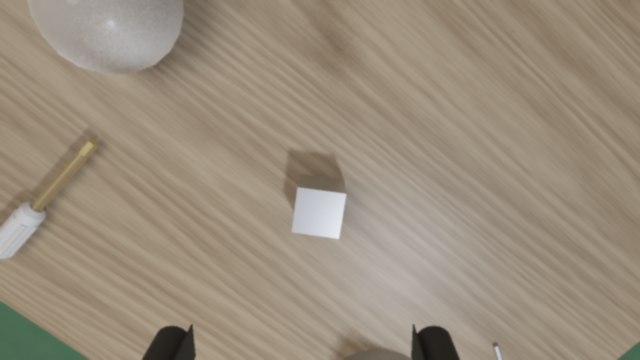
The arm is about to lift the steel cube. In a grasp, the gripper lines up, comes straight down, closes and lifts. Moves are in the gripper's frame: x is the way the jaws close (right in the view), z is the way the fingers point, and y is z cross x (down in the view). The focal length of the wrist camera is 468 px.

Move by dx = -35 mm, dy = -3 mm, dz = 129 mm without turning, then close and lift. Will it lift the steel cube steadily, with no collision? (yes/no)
no

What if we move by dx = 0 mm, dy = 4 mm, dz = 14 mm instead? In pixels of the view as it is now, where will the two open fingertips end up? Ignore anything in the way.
(205, 325) and (405, 325)

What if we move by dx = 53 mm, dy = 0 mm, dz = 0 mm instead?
(342, 340) and (562, 340)
